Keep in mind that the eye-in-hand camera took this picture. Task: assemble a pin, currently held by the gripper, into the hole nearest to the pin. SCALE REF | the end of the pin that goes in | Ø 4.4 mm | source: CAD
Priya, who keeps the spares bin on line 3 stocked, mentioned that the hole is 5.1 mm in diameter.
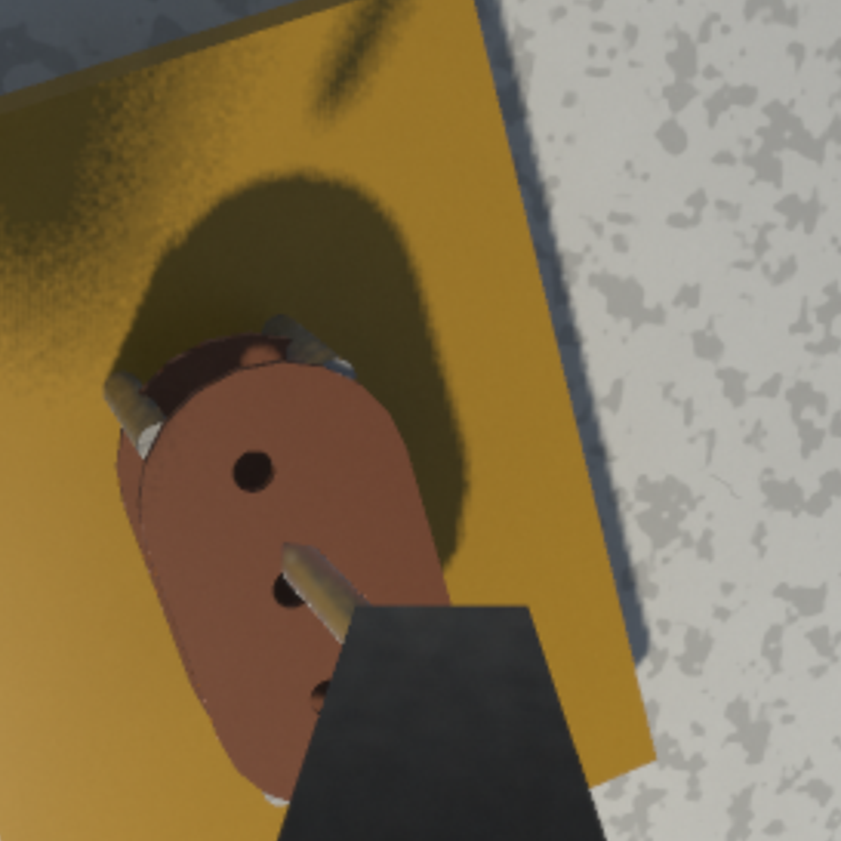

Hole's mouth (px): (253, 471)
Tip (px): (284, 545)
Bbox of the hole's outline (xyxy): [232, 450, 275, 492]
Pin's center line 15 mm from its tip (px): (330, 595)
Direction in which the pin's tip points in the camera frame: [-0.36, -0.33, 0.87]
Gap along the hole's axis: 28 mm
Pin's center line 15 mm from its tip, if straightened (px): (324, 596)
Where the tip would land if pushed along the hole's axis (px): (224, 468)

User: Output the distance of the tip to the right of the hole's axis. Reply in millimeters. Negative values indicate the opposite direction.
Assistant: -3

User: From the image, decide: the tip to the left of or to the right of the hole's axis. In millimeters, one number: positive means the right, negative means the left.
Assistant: -3

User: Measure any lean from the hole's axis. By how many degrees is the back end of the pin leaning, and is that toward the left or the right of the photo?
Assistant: 2°, toward the right.

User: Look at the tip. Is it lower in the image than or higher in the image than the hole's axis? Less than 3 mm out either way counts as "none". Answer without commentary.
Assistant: none
